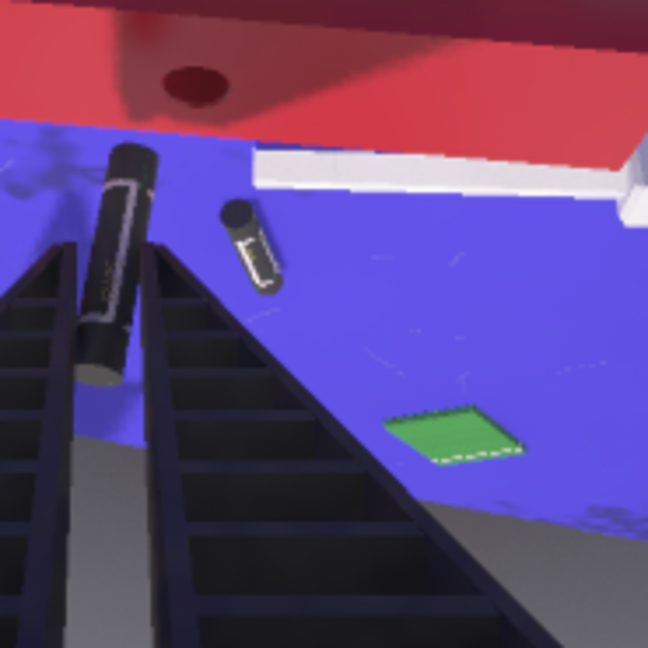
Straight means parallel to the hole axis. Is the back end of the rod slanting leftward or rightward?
It slants leftward.

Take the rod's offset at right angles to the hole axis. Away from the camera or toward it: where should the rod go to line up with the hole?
Toward it

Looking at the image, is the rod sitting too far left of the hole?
Yes
